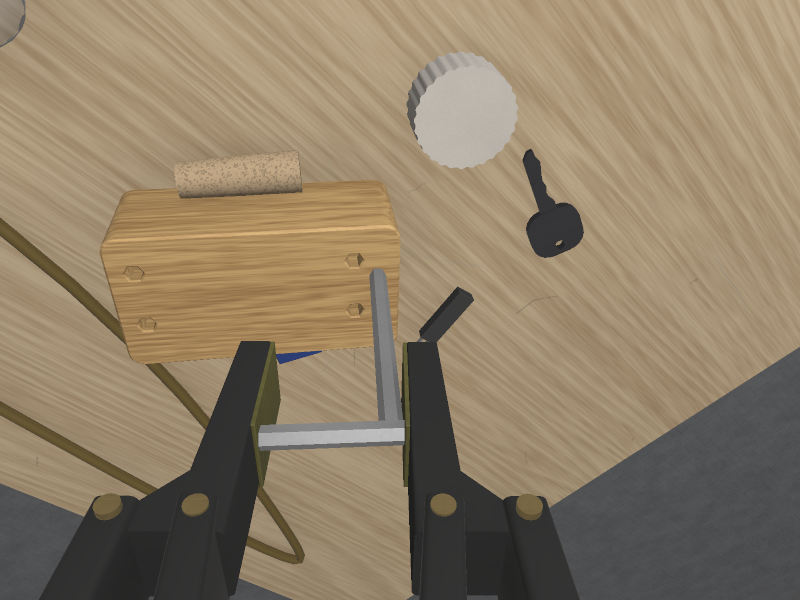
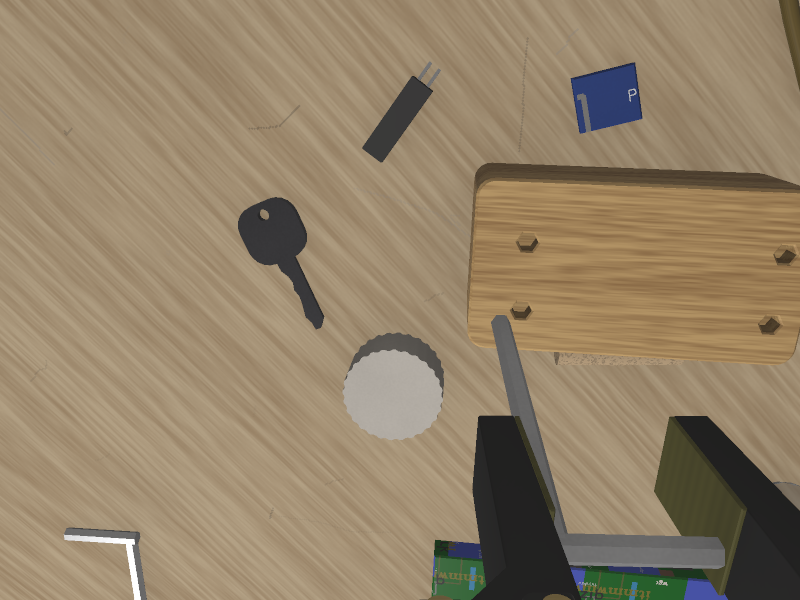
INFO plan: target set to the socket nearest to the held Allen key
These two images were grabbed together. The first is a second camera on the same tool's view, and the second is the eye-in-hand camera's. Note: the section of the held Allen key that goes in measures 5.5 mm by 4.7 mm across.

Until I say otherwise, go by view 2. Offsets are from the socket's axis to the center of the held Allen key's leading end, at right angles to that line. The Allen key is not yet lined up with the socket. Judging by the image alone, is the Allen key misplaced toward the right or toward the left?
Toward the left
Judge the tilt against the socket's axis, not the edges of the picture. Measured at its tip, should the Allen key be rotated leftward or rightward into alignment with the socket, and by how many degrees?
Rightward, 2.3°
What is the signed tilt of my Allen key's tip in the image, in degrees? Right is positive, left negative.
-2.3°
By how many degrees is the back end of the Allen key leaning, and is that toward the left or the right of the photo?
2.3°, toward the right.
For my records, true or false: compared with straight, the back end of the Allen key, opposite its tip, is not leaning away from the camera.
False
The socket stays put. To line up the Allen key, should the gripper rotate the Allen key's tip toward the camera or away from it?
Rotate the tip 9.6° away from the camera.
